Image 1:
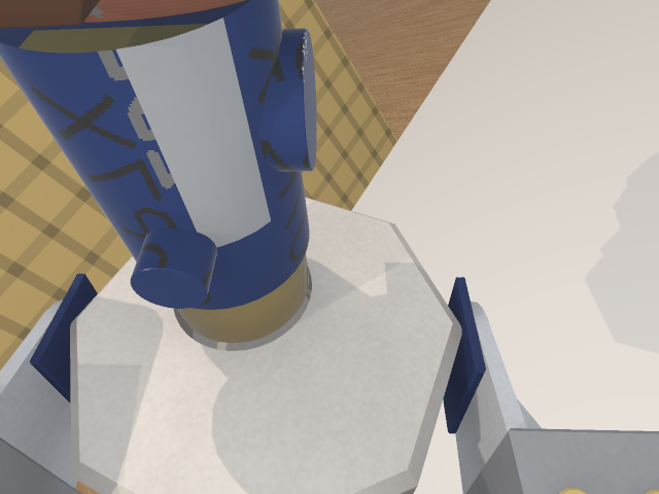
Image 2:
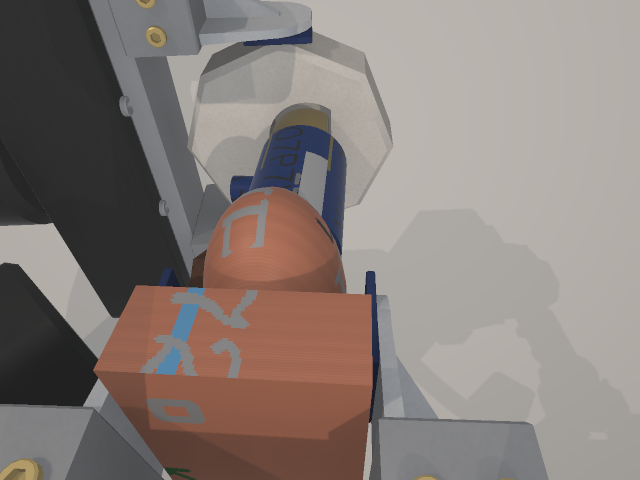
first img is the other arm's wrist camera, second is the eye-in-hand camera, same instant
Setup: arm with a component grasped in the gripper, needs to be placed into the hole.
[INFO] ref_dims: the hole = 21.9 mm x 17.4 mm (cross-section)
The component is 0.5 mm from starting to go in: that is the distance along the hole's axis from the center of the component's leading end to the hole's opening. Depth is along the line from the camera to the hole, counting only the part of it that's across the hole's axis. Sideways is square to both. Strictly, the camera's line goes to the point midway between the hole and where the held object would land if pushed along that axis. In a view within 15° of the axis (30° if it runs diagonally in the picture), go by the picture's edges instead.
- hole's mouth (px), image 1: (243, 287)
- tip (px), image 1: (244, 285)
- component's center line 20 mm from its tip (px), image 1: (211, 196)
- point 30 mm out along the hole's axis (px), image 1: (194, 128)
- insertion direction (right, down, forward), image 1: [0.02, 0.64, 0.77]
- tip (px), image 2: (308, 140)
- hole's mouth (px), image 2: (308, 138)
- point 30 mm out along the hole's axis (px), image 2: (299, 208)
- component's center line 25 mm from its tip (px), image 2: (298, 194)
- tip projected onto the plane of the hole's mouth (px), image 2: (308, 139)
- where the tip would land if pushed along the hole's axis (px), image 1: (244, 287)
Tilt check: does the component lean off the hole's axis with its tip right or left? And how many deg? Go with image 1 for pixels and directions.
right, 2 deg
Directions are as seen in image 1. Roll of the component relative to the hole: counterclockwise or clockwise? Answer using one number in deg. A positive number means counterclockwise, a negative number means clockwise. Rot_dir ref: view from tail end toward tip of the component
0
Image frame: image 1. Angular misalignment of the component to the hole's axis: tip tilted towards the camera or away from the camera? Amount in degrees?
away, 1 deg
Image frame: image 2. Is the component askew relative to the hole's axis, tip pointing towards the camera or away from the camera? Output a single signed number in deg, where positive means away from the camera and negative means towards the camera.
1
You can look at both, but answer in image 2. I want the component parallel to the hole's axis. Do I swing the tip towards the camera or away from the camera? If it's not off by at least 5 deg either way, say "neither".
neither
